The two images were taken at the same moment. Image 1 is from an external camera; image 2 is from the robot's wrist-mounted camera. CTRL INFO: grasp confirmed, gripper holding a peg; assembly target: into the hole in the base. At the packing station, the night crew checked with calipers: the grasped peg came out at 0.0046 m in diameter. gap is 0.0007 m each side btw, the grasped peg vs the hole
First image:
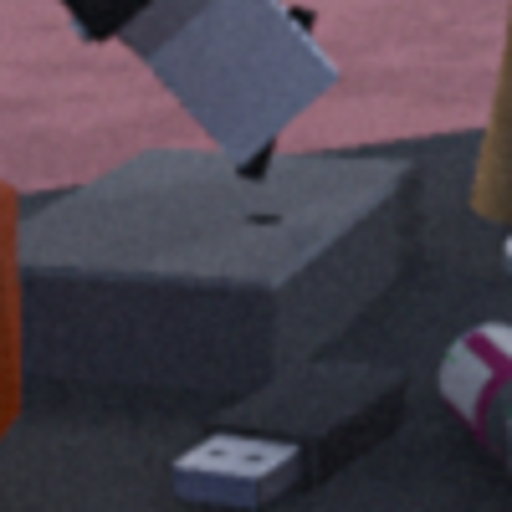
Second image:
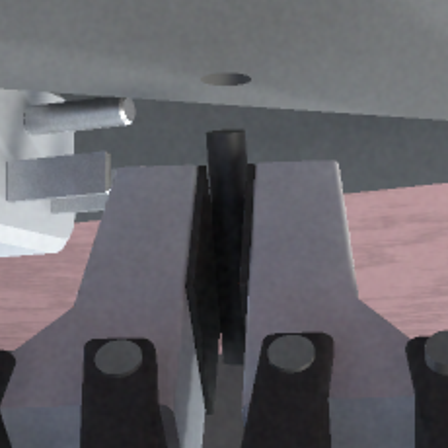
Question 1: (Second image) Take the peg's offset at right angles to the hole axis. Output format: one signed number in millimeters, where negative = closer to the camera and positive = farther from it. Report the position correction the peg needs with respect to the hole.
2.3

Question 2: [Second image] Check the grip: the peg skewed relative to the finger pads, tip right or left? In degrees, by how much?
Left, 1°

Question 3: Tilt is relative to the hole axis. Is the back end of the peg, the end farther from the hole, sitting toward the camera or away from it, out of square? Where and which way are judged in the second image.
Away from it

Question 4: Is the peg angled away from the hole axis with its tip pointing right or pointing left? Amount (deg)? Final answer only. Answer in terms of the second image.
Left, 3°

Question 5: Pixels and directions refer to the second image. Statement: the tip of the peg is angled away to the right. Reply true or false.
false
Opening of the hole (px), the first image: [264, 219]
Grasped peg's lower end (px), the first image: [249, 177]
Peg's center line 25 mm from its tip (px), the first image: [298, 25]
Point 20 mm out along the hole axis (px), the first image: [263, 94]
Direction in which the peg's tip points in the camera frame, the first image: [-0.31, 0.95, -0.01]
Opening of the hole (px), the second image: [226, 79]
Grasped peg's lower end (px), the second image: [225, 131]
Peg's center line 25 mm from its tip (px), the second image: [240, 337]
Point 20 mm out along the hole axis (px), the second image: [229, 245]
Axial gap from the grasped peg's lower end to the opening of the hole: 6.9 mm
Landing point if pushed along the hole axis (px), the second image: [224, 74]
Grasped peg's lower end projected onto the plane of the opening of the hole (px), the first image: [249, 220]

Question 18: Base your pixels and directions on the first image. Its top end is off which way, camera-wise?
Away from the camera.

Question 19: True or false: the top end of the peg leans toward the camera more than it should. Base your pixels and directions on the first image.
False

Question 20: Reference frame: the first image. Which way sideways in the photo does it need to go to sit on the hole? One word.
right
